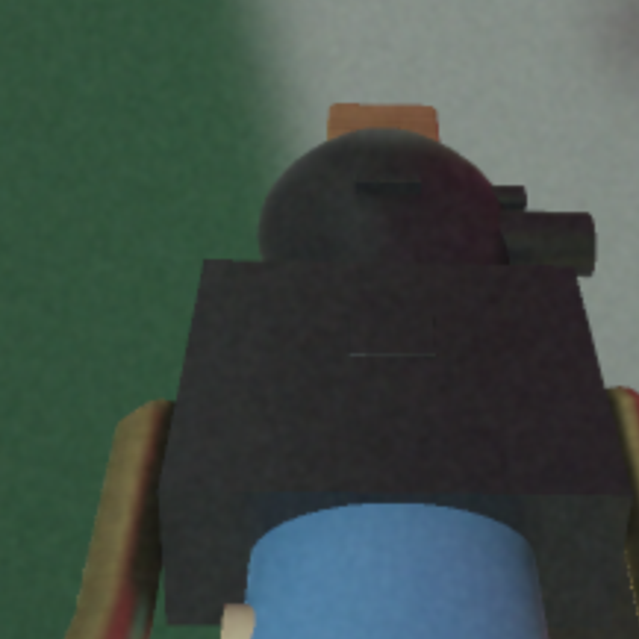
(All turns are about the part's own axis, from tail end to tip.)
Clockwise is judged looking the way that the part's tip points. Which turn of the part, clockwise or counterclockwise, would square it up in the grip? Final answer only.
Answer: Counterclockwise
